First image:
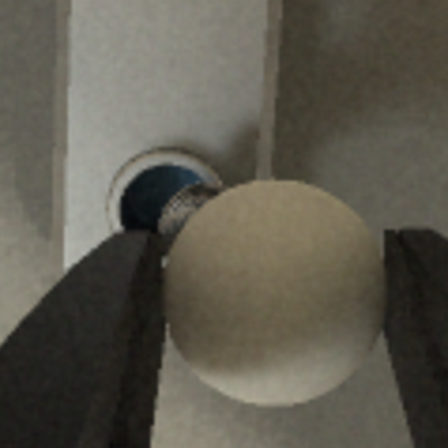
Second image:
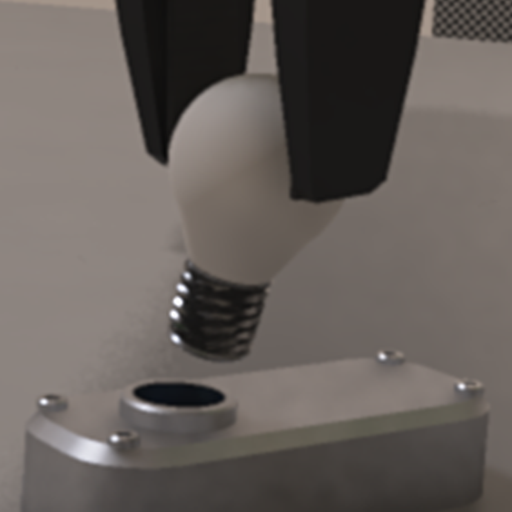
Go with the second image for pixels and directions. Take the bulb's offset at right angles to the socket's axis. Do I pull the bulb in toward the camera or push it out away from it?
Push it out away from the camera, 3.4 mm.
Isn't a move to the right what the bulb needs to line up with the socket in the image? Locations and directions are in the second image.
No
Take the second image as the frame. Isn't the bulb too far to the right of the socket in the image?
Yes
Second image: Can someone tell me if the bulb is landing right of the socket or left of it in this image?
It's landing right of it.
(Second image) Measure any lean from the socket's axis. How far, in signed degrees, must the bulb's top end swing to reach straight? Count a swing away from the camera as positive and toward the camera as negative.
+13°
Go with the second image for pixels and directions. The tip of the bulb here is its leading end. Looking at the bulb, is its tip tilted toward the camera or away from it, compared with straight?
away
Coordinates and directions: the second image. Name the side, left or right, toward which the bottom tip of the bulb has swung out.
left
